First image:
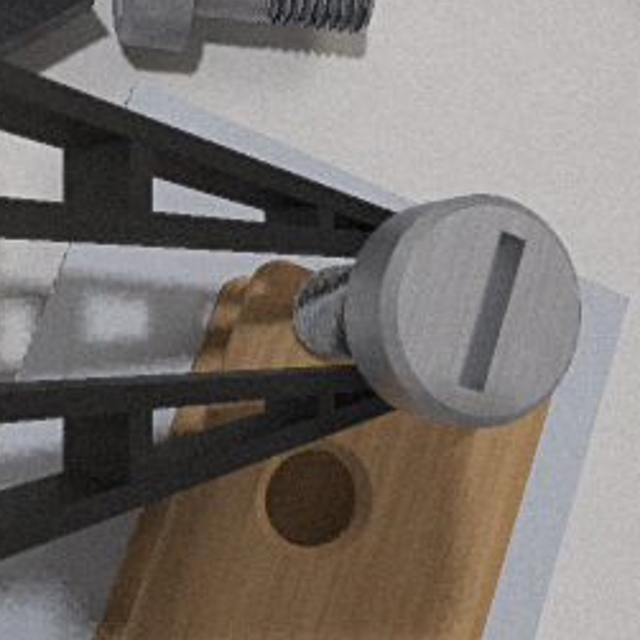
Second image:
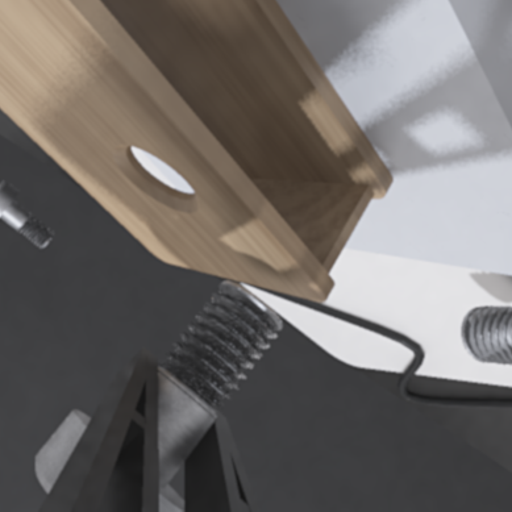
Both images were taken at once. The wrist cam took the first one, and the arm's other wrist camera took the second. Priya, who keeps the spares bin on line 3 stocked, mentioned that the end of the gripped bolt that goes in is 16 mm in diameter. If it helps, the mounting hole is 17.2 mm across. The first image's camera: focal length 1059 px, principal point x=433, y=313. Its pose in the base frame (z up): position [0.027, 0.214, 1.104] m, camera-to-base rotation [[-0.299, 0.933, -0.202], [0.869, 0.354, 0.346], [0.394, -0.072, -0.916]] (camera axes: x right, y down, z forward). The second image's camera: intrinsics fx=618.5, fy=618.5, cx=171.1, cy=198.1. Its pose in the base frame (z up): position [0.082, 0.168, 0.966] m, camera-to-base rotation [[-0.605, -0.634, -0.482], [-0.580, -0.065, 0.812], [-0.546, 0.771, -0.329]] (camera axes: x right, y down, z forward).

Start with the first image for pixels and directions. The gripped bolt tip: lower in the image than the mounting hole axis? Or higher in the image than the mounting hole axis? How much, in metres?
0.0324 m higher
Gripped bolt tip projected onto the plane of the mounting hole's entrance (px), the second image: x=269, y=275
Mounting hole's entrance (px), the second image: x=155, y=180
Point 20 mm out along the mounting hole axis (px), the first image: x=353, y=510
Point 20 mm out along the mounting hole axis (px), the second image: x=97, y=259
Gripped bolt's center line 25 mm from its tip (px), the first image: x=399, y=311
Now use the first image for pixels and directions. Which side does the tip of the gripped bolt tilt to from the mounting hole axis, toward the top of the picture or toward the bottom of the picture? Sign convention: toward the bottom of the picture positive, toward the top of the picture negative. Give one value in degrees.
-4
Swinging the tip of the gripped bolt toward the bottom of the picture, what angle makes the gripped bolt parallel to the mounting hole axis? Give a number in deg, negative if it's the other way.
4
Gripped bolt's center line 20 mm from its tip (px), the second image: x=194, y=380
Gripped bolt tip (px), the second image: x=253, y=303
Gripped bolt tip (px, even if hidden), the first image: x=334, y=311
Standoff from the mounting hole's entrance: 0.0070 m
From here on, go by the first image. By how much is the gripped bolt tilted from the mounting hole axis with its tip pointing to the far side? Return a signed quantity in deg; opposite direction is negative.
-5
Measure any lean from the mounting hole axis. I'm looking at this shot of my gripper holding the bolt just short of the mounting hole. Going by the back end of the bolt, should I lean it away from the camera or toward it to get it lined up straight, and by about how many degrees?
Toward the camera, 5°
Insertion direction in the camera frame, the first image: [-0.39, 0.07, 0.92]
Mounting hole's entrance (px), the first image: x=315, y=499
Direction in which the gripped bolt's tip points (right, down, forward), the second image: [0.63, -0.74, 0.26]
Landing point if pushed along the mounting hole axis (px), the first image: x=322, y=314
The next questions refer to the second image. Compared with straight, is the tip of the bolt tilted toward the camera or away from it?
The tip is tilted 4° toward the camera.
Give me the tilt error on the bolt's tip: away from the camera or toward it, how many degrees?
Toward the camera, 4°
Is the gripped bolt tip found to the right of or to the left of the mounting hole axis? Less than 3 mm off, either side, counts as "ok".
Right
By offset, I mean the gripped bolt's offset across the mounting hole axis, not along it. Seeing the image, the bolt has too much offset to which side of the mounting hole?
The right
